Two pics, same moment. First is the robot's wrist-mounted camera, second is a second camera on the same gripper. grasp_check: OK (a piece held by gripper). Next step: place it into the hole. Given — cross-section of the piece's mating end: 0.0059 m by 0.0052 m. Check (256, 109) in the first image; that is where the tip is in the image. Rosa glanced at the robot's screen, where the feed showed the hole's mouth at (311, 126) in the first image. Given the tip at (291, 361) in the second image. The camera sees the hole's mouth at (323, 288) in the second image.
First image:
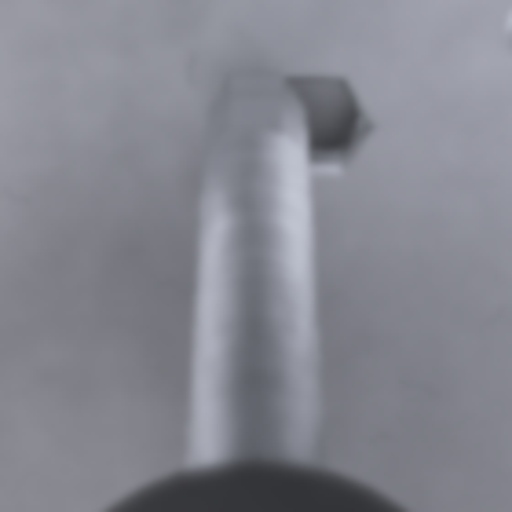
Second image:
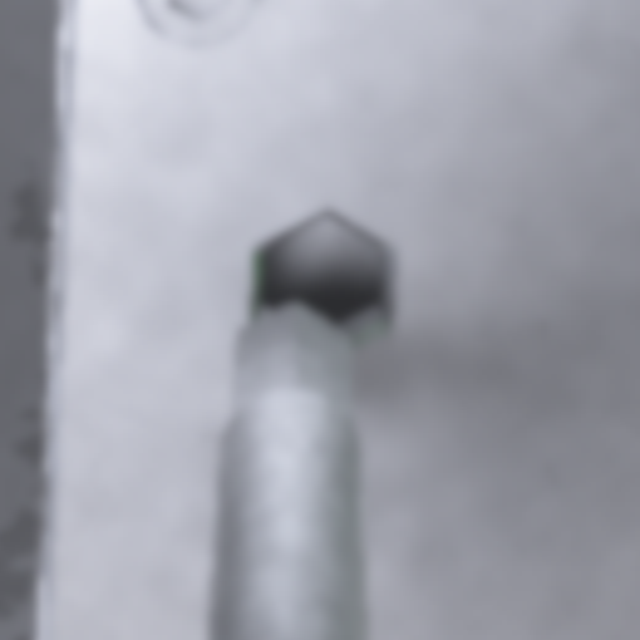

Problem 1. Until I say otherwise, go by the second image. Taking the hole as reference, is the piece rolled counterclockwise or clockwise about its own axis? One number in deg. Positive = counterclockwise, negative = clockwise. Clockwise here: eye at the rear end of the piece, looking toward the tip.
0
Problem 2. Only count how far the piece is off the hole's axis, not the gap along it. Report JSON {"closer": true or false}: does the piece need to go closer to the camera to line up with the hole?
{"closer": true}
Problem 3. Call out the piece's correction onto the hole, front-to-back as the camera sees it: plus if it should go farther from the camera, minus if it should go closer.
-2.9 mm
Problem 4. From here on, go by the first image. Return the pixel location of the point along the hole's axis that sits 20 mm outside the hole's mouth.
(313, 311)
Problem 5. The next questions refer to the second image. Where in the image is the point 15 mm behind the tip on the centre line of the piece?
(289, 508)
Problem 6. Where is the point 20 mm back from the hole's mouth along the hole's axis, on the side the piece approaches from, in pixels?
(376, 492)
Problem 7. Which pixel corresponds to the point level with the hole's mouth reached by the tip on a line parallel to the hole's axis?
(290, 357)
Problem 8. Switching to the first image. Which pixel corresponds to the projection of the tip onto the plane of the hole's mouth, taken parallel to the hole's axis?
(256, 106)
